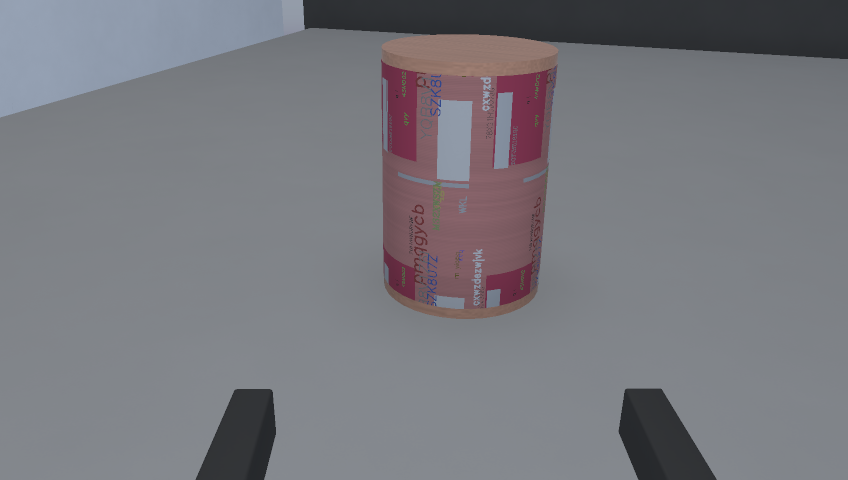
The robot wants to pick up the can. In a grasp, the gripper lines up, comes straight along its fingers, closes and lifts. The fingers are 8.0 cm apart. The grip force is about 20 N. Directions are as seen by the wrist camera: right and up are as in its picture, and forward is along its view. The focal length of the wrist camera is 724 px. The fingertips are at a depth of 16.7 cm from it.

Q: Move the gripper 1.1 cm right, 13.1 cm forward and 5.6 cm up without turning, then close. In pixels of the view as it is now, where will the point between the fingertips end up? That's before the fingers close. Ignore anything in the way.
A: [465, 198]

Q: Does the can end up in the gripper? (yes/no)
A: no

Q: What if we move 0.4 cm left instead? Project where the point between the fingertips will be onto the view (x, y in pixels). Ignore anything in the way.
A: [433, 411]

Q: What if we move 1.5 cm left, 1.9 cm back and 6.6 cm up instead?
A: [376, 110]

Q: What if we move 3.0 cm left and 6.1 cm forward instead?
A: [347, 365]

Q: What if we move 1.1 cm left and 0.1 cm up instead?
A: [403, 405]
